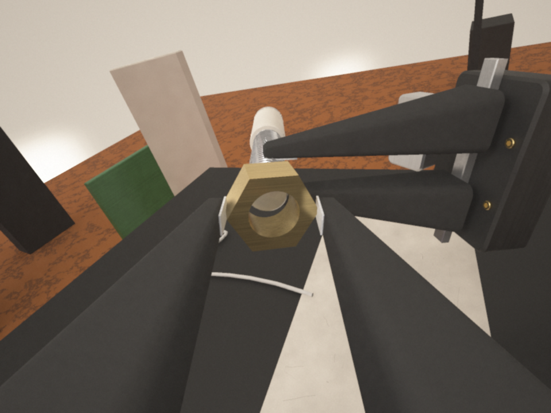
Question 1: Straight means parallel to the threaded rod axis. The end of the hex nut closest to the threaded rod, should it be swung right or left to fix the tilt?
It should be swung right.
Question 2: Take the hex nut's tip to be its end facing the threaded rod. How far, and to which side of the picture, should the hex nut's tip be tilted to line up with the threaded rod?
11° to the right
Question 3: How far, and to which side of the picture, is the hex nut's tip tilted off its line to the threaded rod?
11° to the left
